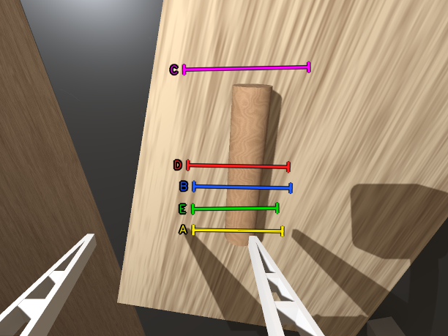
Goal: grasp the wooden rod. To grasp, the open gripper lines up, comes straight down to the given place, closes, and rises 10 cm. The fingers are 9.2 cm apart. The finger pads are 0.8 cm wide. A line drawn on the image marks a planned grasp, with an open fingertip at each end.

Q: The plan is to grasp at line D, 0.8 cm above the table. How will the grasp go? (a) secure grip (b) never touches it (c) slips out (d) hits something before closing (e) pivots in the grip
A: a
